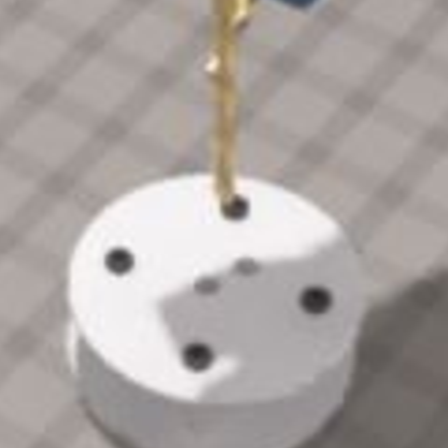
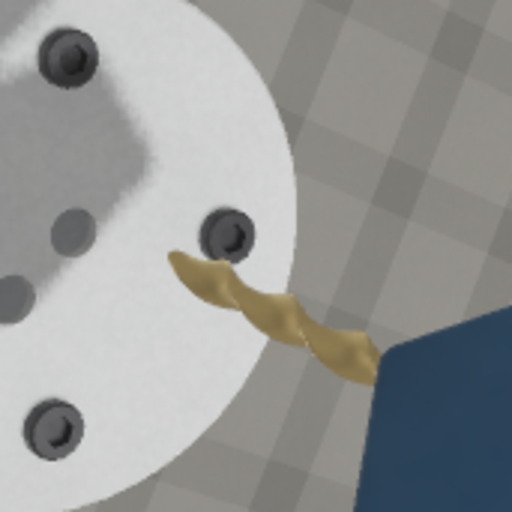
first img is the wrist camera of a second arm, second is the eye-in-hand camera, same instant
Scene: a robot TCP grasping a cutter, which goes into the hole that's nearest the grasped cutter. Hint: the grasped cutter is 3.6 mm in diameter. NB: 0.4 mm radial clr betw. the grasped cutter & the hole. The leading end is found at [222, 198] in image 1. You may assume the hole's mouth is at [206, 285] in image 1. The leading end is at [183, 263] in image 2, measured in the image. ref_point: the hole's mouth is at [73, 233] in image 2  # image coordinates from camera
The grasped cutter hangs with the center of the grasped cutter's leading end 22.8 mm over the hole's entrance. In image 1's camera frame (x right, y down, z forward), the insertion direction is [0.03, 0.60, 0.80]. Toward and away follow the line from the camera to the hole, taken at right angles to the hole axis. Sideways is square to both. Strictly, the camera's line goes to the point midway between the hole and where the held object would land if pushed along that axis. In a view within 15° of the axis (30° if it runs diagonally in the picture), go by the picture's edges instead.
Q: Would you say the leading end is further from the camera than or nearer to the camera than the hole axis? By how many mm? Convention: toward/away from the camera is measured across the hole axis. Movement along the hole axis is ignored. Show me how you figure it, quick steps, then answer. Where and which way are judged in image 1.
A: Image 1: leading end at [222, 198], hole at [206, 285]
Image 2: leading end at [183, 263], hole at [73, 233]
Let g be the gap along the axis, d the offset away from image 1's camera, and s the offset to the right in image 1
s ≈ 1.2 mm
In image 1 it looks 13.3 mm out along the axis: 0.64 g + 0.77 d = 13.3
In image 2 it looks -0.9 mm across the axis (down is positive): 0.86 d + 0.5 s = -0.9
Solving: g = 22.9 mm, d = -1.7 mm
=> 1.7 mm nearer
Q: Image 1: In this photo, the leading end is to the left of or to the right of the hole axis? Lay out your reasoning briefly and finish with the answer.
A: Leading end at [222, 198], hole at [206, 285]
Gap along the axis ≈ 22.8 mm
Pushed straight in, it lands at [213, 294]
Its miss has a component of 7.8 px to the right
Scale that way ≈ 6.24 px/mm
Offset = 7.8 / 6.24 = 1.2 mm
=> Right
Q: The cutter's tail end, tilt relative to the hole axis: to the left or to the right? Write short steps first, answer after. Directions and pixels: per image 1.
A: Leading end at [222, 198]
30 mm back along its center line: [225, 37]
If it were straight, that would be at [236, 54]
The difference has a component of 13.1 px to the left
At about 7.13 px/mm, that's 13.1 / 7.13 = 1.8 mm
Its tail end leans asin(1.8 / 30) = 3° that way, so its leading end points to the right
=> Left
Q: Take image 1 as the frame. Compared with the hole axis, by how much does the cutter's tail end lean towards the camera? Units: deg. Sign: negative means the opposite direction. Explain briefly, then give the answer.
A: If it were straight, the cutter would be seen about 42° from end-on
It's seen about 49° from end-on
Its tail end leans 49 - 42 = 7° further from the camera, so its leading end points nearer to the camera
=> -7
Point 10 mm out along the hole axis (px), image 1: [210, 244]
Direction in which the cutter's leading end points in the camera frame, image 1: [0.07, 0.69, 0.72]
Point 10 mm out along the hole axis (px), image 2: [126, 253]
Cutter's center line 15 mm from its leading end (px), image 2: [291, 321]
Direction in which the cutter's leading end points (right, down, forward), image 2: [-0.66, -0.18, 0.73]
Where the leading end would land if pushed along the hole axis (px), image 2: [59, 215]
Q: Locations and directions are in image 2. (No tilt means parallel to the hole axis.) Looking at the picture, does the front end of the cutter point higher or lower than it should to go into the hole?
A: higher
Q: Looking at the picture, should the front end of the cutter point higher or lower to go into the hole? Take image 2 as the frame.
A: lower
